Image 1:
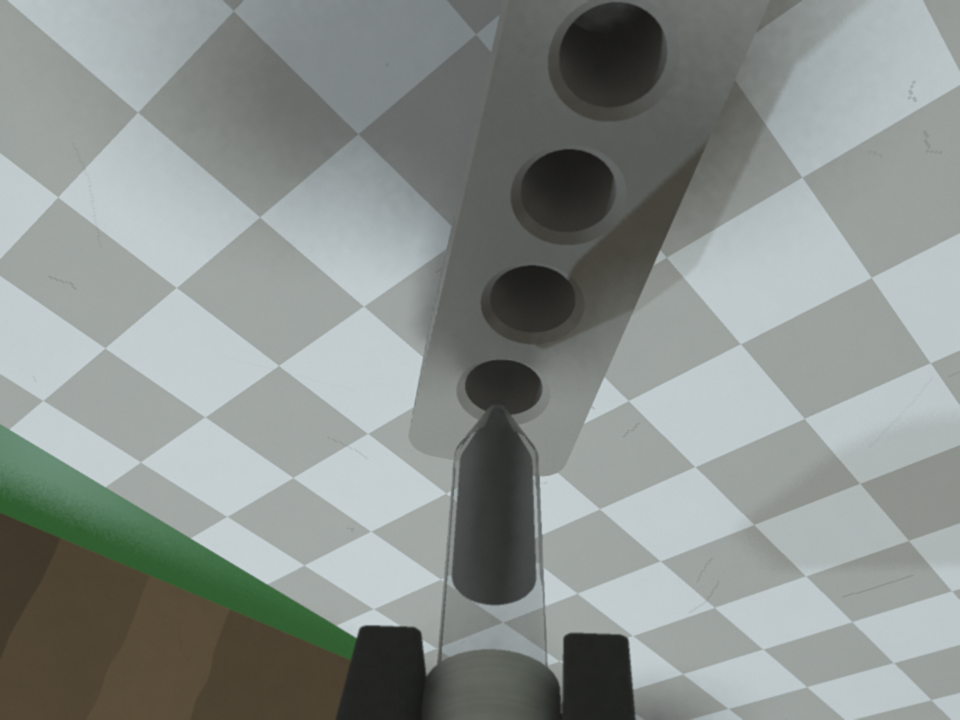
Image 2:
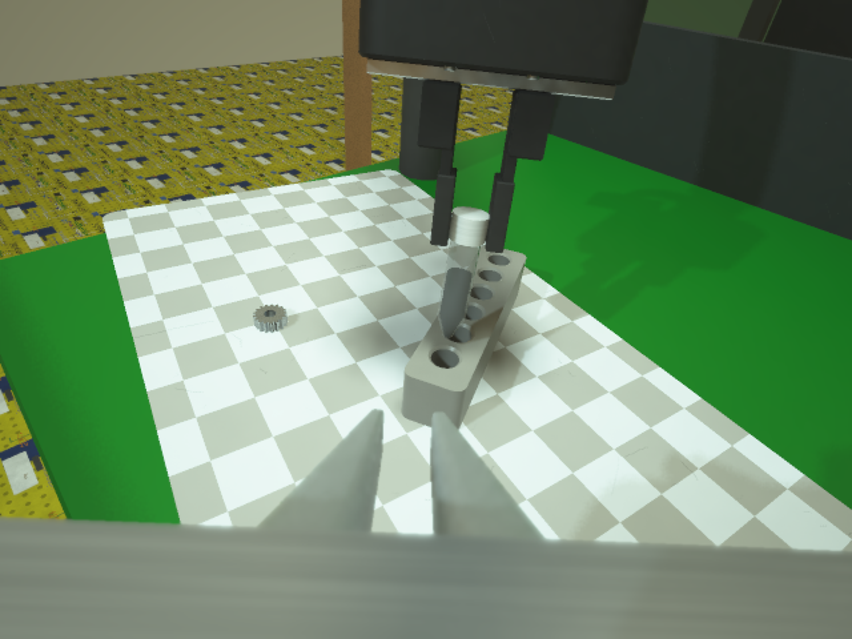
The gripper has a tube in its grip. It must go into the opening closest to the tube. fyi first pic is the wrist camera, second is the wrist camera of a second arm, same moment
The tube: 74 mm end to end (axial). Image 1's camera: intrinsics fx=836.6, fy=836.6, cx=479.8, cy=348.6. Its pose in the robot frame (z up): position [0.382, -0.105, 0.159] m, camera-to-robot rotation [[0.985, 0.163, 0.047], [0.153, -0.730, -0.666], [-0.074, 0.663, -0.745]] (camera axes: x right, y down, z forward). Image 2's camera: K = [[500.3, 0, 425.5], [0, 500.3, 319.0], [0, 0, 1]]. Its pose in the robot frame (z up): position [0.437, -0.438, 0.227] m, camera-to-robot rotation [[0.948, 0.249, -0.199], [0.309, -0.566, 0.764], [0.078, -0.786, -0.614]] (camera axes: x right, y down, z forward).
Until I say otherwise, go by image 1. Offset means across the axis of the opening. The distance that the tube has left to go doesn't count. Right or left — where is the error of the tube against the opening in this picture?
Left
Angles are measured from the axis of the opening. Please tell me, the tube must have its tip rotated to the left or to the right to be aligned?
To the right.
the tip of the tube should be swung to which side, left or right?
right
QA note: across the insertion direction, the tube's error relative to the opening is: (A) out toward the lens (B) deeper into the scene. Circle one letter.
A
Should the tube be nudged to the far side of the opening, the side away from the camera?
Yes
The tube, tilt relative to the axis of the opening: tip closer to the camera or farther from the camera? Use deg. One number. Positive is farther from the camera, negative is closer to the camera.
7
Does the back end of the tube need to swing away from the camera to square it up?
Yes
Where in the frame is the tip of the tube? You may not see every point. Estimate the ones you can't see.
(497, 412)
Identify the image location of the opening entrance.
(503, 393)
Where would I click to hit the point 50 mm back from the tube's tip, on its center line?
(493, 626)
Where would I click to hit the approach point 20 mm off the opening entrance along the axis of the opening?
(497, 466)
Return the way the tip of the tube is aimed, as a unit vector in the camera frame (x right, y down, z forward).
[0.03, -0.57, 0.82]
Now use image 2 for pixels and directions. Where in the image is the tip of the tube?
(447, 337)
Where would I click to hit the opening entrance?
(445, 356)
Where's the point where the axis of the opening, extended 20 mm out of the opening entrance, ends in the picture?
(449, 329)
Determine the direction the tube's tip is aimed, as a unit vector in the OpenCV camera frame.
[-0.14, 0.84, 0.52]
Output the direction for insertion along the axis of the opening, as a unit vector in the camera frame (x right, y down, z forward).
[-0.08, 0.79, 0.61]
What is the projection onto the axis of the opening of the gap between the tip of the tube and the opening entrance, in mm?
10.2 mm
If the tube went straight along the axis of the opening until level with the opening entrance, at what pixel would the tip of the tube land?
(445, 350)
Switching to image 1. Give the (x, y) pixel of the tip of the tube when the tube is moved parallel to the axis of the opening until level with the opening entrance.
(500, 376)
